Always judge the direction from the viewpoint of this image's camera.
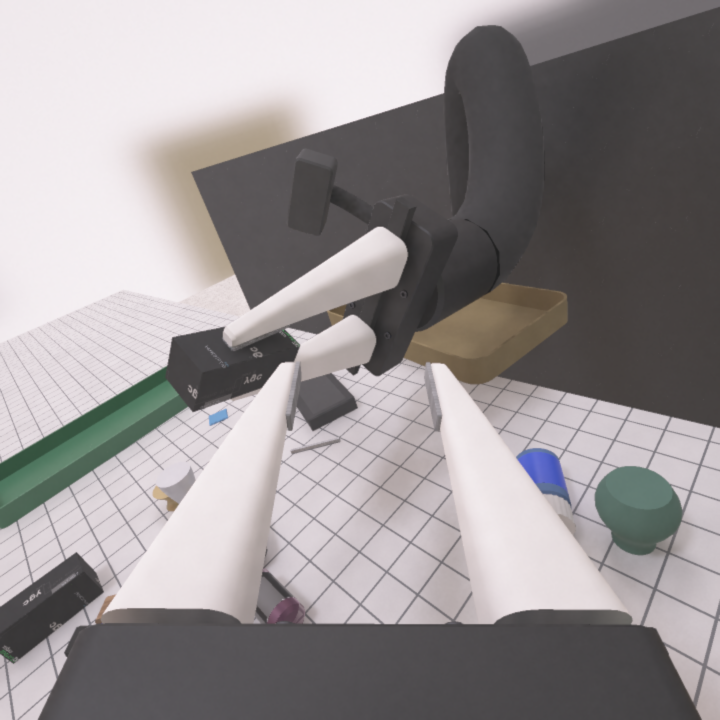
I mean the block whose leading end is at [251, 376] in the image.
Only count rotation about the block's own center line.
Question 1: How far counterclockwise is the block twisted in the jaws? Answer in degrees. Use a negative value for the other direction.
-13
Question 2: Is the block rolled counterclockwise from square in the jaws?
No
